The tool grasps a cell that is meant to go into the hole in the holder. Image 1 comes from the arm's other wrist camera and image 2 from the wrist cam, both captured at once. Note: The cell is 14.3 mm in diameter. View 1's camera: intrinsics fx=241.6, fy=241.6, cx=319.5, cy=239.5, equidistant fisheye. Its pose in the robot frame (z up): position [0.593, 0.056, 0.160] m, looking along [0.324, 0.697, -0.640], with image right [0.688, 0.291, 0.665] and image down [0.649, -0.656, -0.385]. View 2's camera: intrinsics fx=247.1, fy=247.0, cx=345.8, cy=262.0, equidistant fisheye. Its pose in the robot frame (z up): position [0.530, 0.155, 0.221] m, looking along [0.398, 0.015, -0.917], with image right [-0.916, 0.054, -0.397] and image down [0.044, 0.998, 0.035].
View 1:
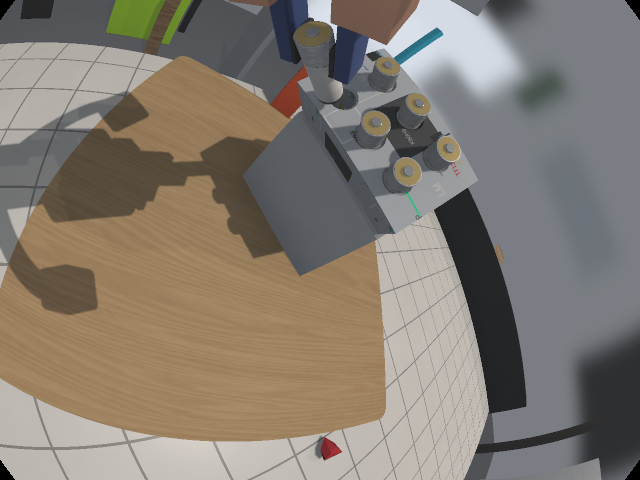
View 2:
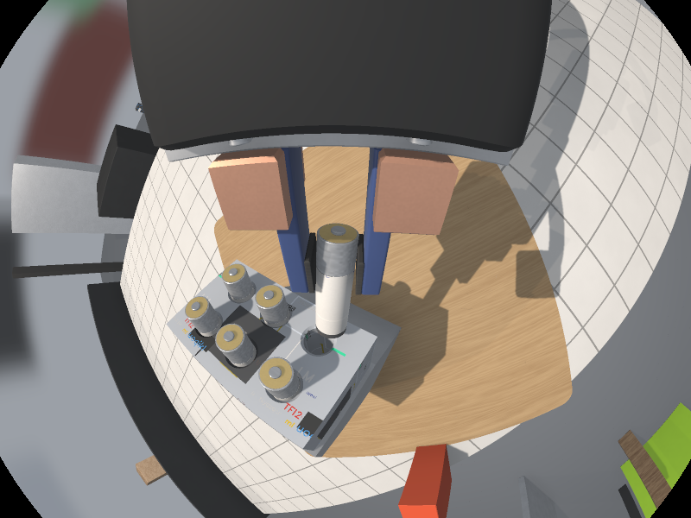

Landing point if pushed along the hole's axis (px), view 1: (329, 98)
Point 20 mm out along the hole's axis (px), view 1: (345, 76)
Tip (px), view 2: (331, 326)
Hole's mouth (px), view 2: (318, 339)
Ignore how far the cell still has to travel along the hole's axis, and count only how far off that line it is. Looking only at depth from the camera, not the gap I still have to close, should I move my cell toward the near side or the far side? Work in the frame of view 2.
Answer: Toward the near side.
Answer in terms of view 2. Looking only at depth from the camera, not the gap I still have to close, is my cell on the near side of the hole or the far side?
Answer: It's on the far side.
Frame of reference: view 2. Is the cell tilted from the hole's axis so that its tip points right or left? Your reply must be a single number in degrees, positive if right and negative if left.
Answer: -5.6
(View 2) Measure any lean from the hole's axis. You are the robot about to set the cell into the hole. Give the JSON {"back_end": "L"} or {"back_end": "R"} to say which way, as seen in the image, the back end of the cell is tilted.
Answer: {"back_end": "R"}
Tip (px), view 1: (329, 93)
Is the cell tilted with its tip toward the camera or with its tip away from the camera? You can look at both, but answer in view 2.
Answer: It's tilted 7.8° with its tip toward the camera.
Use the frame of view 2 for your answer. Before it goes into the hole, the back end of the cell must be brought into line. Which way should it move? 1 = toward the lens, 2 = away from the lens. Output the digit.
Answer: 1
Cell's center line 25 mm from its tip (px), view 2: (333, 287)
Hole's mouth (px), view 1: (343, 97)
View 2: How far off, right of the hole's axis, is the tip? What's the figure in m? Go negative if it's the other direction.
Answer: +0.0066
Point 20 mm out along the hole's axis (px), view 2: (314, 317)
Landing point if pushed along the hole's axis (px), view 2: (331, 332)
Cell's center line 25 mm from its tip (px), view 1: (323, 68)
